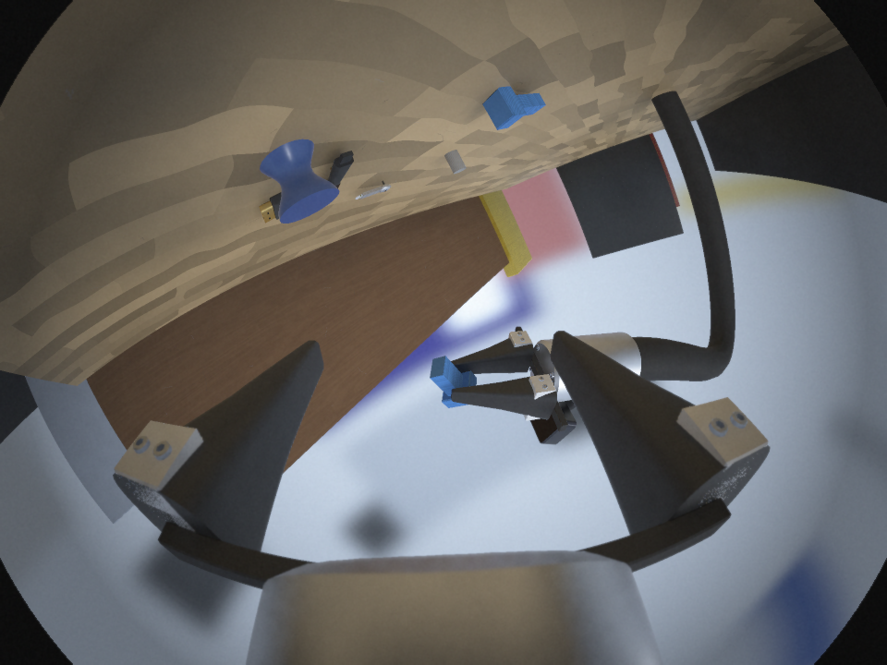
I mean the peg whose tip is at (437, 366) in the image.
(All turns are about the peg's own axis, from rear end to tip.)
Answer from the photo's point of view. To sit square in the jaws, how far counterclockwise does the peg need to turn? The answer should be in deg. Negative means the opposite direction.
17.0
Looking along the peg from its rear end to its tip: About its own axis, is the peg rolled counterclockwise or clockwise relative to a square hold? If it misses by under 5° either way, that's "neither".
counterclockwise
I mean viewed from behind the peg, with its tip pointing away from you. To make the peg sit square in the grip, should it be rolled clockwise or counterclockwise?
clockwise
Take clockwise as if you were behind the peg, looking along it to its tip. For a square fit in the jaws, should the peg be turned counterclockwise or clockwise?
clockwise
